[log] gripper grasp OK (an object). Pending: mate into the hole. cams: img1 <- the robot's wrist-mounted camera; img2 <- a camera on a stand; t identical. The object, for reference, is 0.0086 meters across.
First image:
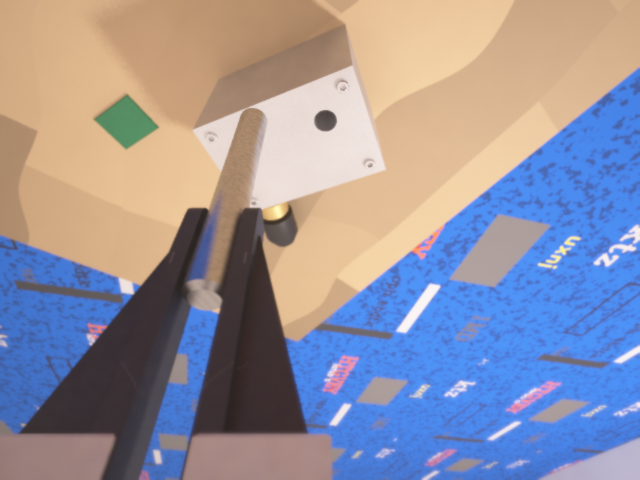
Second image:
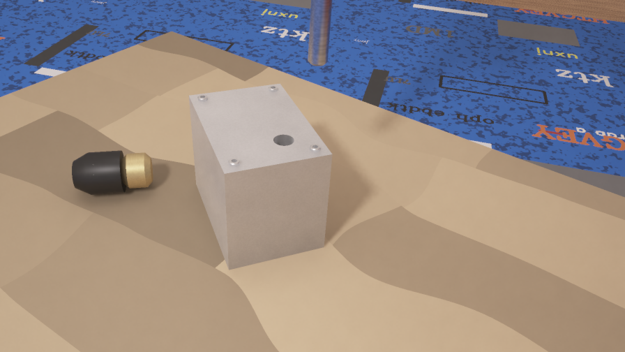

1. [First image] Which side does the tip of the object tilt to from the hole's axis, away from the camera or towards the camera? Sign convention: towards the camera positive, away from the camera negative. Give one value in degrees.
0.0

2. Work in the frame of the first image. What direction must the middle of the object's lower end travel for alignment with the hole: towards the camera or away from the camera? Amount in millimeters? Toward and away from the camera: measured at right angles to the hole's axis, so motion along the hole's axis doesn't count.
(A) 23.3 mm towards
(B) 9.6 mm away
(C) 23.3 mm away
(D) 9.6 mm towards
B

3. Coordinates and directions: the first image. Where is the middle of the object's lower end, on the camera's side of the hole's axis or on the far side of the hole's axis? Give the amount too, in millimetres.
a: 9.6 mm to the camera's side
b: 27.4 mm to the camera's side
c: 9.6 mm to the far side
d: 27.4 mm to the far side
a
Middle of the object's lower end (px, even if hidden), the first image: (254, 119)
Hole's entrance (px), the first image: (325, 121)
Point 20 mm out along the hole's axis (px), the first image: (326, 147)
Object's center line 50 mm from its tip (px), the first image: (224, 227)
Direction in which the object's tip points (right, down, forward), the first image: [0.00, -0.70, 0.72]
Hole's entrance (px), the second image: (283, 140)
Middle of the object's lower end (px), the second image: (317, 63)
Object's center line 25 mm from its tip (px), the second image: (321, 6)
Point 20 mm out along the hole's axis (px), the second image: (284, 98)
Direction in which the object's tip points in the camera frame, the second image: [-0.06, 0.81, 0.59]
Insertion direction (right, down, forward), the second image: [-0.06, 0.81, 0.59]
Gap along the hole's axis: 25.8 mm
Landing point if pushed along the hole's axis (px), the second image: (314, 114)
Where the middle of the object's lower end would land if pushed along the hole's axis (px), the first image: (263, 86)
